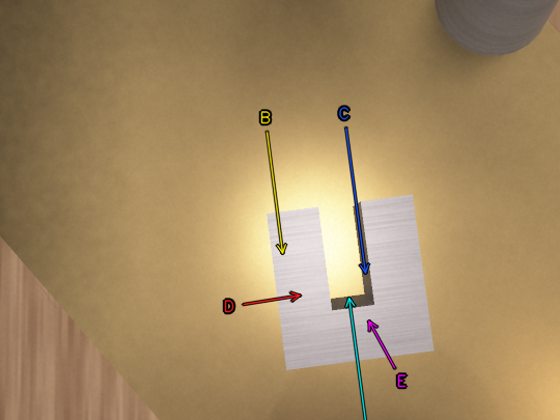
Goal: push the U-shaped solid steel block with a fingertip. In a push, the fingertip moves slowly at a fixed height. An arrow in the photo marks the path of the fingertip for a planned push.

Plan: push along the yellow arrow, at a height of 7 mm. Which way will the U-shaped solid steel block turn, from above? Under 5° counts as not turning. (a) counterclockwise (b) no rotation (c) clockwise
a
